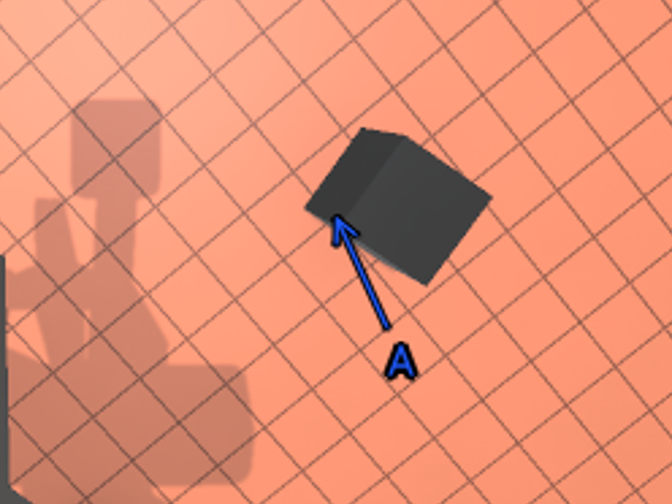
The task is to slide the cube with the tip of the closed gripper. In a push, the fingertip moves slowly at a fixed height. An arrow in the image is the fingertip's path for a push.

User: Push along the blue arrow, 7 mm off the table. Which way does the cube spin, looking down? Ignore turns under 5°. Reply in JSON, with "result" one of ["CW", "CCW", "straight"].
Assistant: {"result": "CW"}

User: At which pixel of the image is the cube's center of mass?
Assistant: (392, 203)

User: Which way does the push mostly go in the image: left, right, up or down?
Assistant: up

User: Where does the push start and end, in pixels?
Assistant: From (386, 327) to (337, 219)
